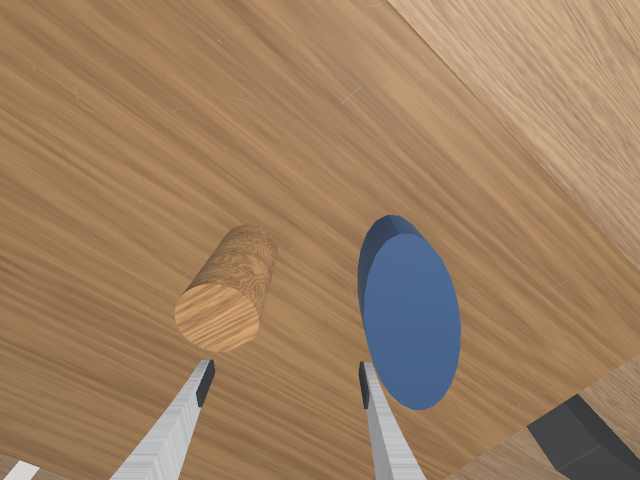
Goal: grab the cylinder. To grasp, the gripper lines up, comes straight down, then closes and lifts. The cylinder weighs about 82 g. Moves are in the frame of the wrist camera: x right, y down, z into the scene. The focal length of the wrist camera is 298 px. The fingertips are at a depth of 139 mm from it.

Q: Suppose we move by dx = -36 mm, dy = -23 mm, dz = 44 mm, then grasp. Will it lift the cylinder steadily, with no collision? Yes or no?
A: Yes

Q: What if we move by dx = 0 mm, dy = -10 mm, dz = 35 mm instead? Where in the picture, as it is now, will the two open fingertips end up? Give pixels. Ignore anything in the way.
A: [236, 323] and [351, 325]

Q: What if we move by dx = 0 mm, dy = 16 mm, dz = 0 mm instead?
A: [214, 399] and [359, 401]
